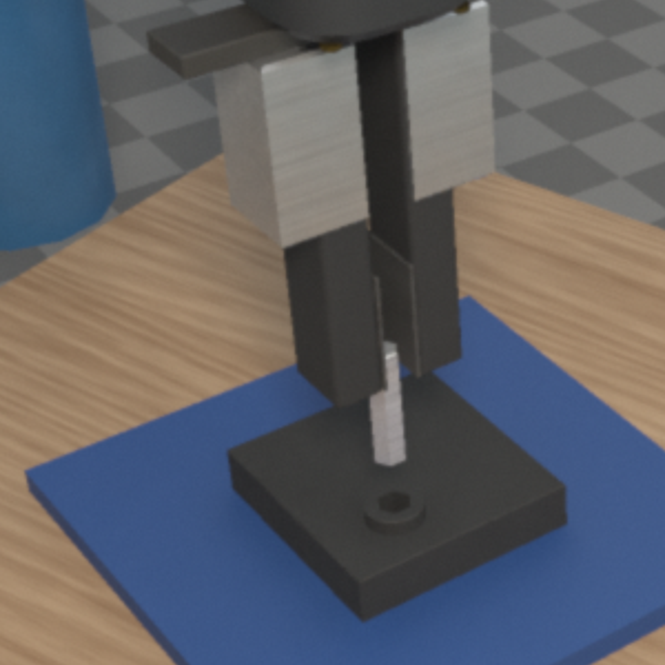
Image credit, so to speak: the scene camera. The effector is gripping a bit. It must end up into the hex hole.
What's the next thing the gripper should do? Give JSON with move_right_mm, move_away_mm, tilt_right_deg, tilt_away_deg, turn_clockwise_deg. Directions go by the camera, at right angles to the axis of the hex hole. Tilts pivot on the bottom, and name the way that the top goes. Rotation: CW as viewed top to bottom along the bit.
{"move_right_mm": 0.0, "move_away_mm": 0.1, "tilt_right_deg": 0, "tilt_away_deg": 0, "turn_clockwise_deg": 0}

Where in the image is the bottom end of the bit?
(390, 457)

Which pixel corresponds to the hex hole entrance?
(394, 502)

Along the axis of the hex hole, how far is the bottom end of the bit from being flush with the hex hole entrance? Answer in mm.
16.0 mm

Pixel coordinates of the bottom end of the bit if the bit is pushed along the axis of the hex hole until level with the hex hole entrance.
(394, 502)
